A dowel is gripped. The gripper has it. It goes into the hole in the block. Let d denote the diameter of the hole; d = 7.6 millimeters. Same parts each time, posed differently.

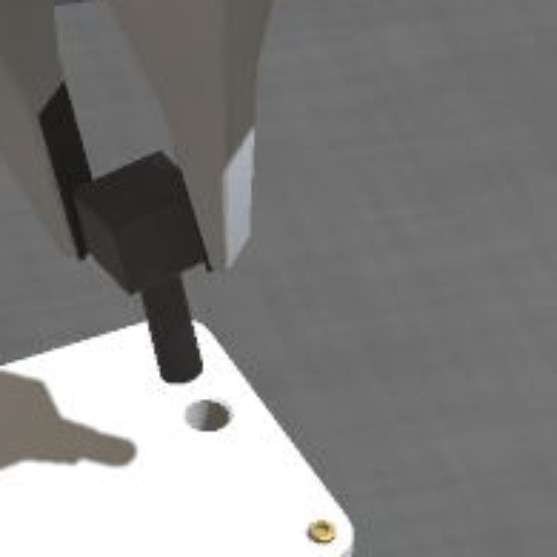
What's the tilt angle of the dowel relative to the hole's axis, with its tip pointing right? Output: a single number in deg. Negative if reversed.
14

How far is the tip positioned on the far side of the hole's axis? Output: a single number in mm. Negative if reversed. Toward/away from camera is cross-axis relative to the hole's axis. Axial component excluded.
-12.6

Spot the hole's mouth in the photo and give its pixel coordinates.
(206, 413)

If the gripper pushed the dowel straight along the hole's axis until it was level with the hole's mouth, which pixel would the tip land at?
(177, 465)

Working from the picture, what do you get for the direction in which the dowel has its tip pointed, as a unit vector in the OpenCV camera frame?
[0.21, 0.90, 0.39]

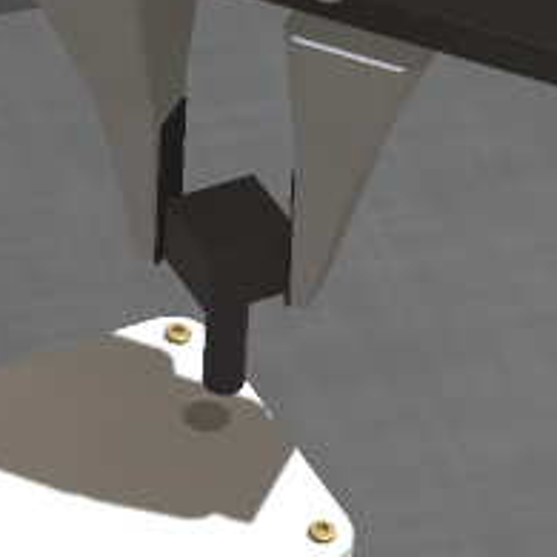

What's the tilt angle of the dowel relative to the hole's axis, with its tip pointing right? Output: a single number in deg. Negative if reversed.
0

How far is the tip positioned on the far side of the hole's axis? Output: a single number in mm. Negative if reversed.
-2.8

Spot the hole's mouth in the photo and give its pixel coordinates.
(206, 413)

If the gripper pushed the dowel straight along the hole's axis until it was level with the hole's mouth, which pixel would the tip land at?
(221, 425)

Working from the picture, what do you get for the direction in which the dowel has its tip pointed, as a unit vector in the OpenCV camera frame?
[-0.02, 0.86, 0.50]

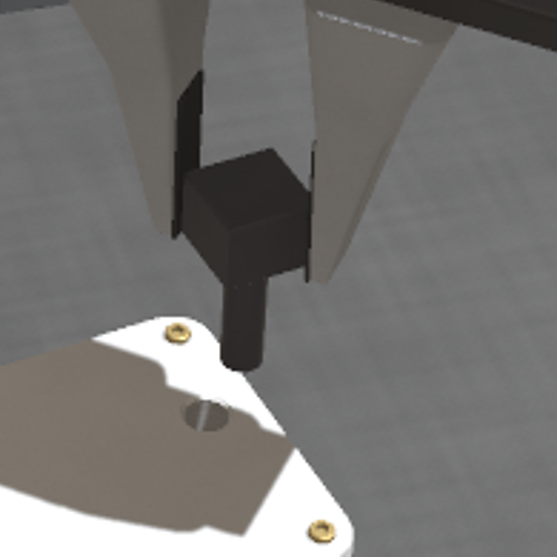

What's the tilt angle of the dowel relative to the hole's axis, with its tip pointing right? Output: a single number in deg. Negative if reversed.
0

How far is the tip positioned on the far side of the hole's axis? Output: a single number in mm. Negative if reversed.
-5.9

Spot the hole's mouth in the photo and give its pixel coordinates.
(206, 413)

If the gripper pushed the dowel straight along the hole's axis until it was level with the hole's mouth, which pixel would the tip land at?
(236, 440)

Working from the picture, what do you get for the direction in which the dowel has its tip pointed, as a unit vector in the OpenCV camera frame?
[-0.02, 0.87, 0.49]

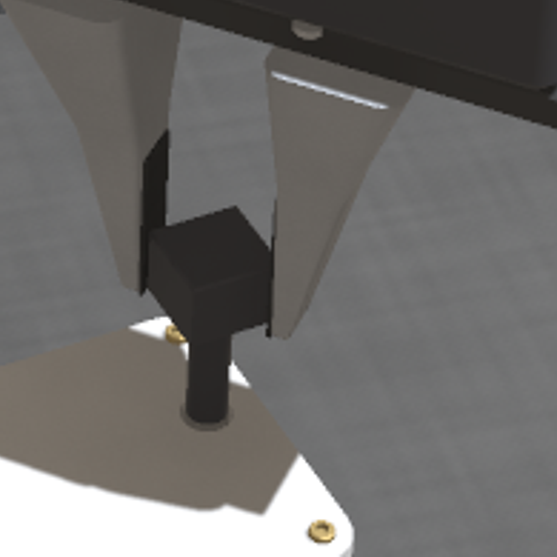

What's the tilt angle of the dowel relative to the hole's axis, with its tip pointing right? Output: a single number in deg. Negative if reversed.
0

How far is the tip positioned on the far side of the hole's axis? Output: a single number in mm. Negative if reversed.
0.0

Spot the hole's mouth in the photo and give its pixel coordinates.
(206, 413)

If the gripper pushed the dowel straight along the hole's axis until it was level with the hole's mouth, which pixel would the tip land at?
(206, 413)

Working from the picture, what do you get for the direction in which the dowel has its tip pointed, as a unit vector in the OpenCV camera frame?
[-0.02, 0.86, 0.50]

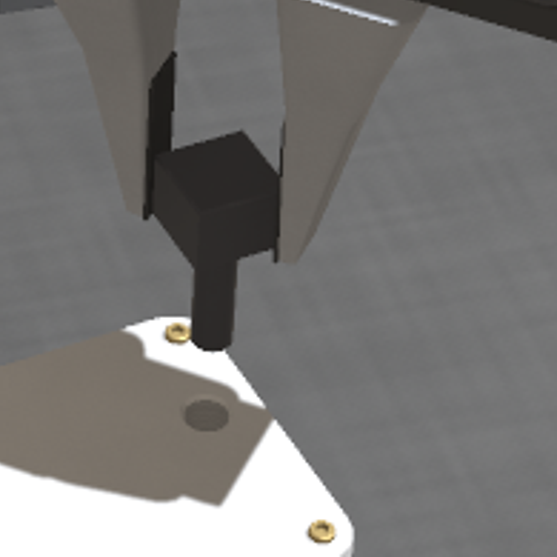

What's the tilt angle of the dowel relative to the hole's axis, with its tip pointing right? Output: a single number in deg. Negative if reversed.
0

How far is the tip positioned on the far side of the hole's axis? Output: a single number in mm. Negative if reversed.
-0.2

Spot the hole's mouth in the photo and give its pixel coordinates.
(206, 413)

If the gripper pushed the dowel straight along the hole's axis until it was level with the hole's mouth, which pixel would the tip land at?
(207, 413)

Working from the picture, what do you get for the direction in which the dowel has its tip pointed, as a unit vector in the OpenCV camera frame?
[-0.02, 0.86, 0.50]

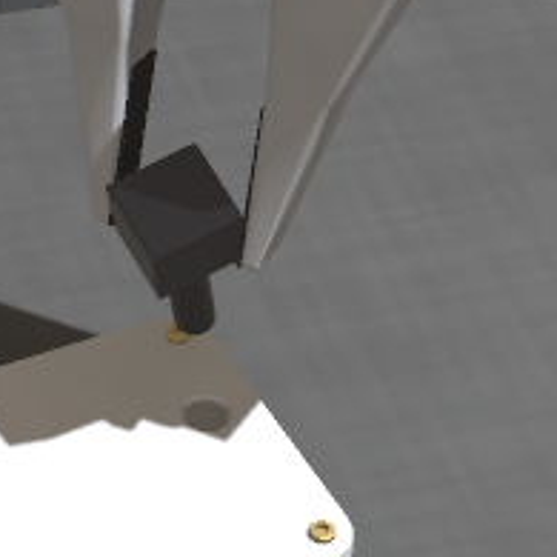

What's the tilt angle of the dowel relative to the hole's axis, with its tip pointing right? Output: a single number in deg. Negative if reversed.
7

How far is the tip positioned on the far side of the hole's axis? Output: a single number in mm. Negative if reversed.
5.3

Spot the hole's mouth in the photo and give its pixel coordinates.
(206, 413)

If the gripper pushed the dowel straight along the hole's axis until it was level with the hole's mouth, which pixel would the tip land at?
(191, 389)

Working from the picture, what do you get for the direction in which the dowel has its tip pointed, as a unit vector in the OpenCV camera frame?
[0.13, 0.68, 0.73]

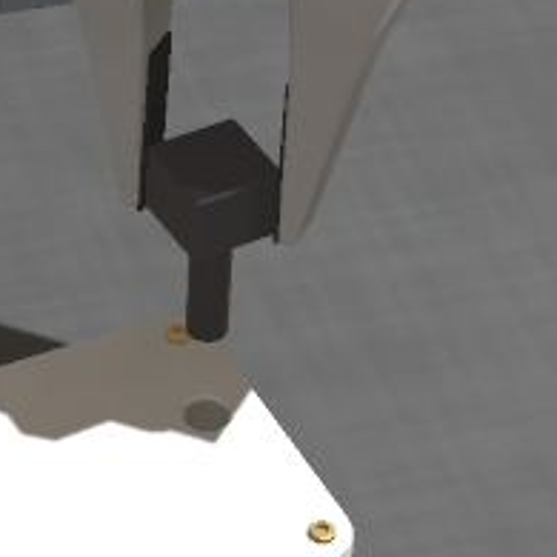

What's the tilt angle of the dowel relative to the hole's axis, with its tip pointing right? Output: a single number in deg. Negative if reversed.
0

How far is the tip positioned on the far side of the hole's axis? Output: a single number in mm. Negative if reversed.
-2.2

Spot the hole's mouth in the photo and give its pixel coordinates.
(206, 413)

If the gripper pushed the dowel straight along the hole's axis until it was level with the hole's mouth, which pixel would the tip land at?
(201, 422)

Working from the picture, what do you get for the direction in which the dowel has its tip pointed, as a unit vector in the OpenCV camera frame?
[-0.02, 0.86, 0.50]

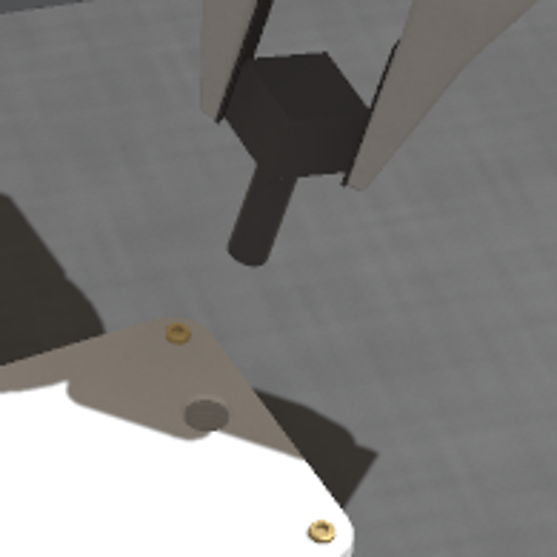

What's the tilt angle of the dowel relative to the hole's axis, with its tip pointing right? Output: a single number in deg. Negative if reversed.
-13

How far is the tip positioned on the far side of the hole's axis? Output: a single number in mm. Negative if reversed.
6.6

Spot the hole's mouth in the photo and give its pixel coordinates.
(206, 413)

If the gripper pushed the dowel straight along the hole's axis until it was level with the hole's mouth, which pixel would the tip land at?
(239, 387)

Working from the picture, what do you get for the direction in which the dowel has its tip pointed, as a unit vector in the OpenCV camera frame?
[-0.25, 0.84, 0.47]
